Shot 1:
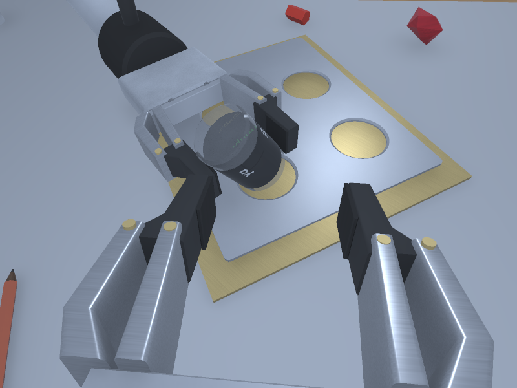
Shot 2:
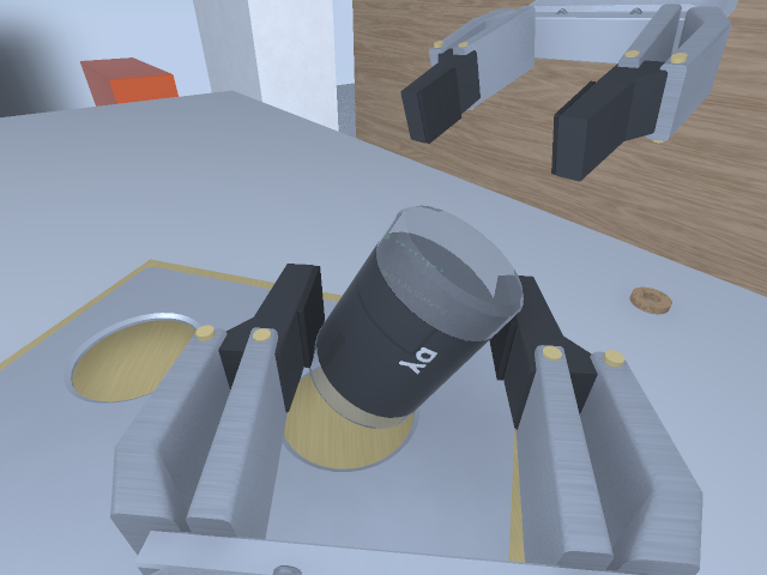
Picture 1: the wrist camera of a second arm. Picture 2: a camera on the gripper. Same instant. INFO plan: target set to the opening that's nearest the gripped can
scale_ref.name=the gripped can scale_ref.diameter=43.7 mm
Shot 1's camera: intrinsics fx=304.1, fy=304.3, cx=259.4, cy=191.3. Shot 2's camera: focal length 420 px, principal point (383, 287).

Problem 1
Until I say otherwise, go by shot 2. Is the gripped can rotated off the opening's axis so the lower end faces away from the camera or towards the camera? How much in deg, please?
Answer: Away, 7°
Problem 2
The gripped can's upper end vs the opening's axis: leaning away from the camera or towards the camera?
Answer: Towards
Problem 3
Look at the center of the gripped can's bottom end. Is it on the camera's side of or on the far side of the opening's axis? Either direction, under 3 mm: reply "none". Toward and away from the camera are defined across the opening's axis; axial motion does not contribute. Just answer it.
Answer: none
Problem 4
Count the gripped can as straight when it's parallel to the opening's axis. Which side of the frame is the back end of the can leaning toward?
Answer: Right
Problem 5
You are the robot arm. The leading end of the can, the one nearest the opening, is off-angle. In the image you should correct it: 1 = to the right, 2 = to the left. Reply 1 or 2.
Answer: 1
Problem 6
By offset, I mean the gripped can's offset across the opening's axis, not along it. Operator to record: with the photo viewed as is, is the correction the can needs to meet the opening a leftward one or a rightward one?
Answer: Leftward
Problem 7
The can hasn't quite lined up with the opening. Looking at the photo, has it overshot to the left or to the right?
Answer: It has overshot to the right.
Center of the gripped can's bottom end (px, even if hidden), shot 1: (261, 166)
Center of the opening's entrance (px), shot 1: (266, 174)
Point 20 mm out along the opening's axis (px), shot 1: (265, 158)
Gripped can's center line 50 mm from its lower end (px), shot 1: (228, 140)
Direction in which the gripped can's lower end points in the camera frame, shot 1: [0.45, 0.28, 0.85]
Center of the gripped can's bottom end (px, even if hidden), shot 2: (361, 375)
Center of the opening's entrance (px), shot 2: (348, 404)
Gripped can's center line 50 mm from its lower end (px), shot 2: (440, 281)
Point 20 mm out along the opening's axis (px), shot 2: (345, 368)
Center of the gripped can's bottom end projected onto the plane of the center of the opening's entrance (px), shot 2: (362, 403)
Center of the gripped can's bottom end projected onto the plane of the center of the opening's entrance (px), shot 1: (262, 178)
